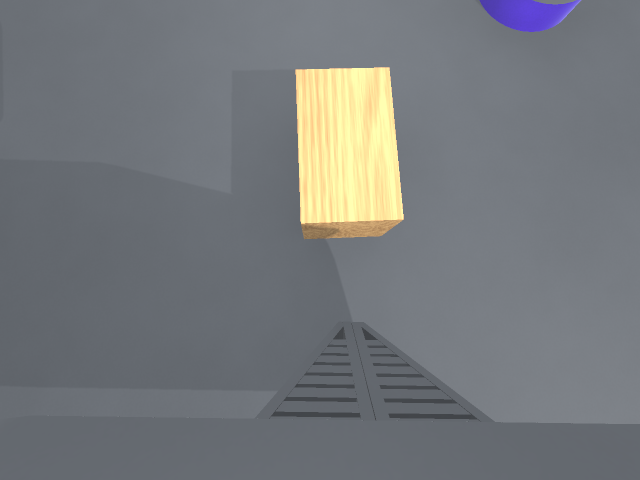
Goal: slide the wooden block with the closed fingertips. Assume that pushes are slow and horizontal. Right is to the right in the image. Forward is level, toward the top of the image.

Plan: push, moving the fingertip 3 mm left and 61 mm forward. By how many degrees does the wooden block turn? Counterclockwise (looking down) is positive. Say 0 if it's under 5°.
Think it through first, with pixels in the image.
The push goes from (350, 333) to (341, 190).
In the image, it goes mostly up.
The center of mass is at (342, 161). Projected to the push's height, it's at (341, 167).
The push's line passes through the center of mass.
Pushing up, through the center of mass, slides it with almost no turn.
Answer: 0

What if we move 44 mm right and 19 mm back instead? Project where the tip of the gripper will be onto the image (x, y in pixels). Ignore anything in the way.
(461, 383)

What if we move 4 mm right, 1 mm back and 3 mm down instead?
(359, 333)

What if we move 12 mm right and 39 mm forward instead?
(377, 238)
